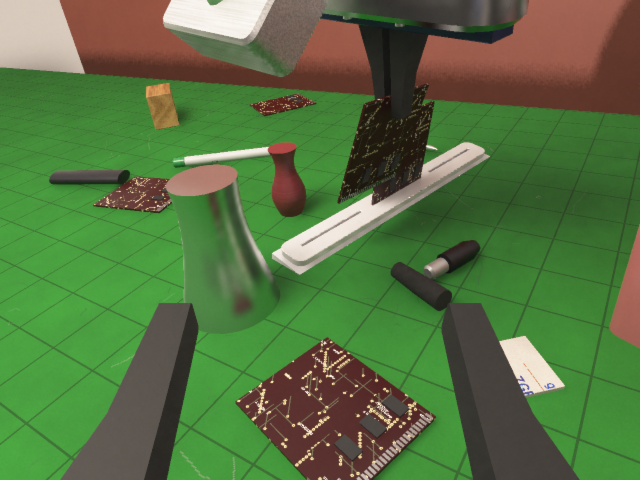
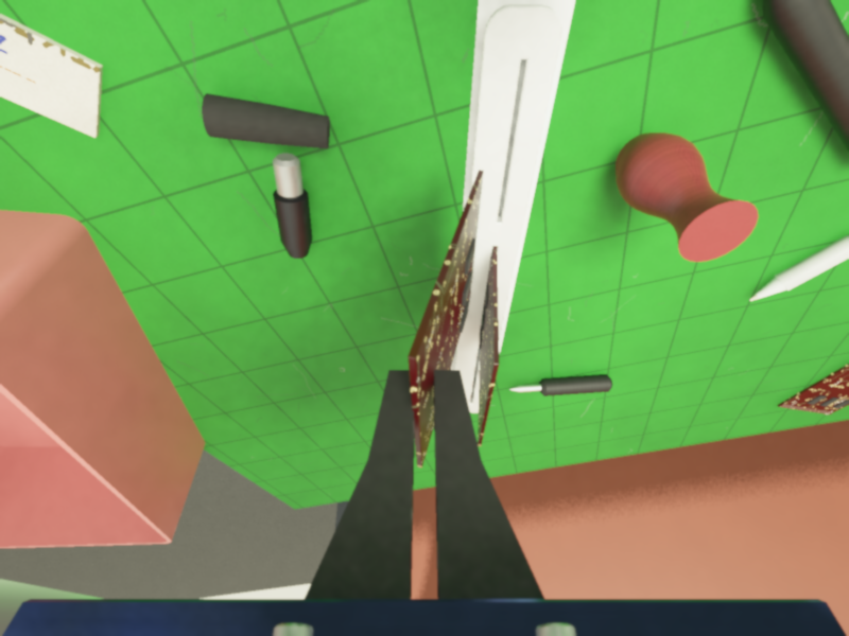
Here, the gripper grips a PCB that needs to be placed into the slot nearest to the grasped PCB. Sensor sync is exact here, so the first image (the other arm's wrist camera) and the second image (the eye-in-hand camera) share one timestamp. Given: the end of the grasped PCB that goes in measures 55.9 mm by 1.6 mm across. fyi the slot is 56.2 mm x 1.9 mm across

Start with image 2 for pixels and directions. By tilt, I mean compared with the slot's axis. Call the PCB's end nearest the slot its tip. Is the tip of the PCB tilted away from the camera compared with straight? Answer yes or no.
no
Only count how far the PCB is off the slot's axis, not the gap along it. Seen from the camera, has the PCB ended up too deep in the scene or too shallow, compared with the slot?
Too deep
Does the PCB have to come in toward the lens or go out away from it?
in
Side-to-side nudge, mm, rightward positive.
12.3 mm
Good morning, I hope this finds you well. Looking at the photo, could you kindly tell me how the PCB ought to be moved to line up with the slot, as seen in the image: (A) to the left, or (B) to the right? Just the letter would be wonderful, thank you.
B
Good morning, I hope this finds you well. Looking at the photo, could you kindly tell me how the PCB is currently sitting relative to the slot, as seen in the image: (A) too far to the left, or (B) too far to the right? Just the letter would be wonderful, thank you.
A
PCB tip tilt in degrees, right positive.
10
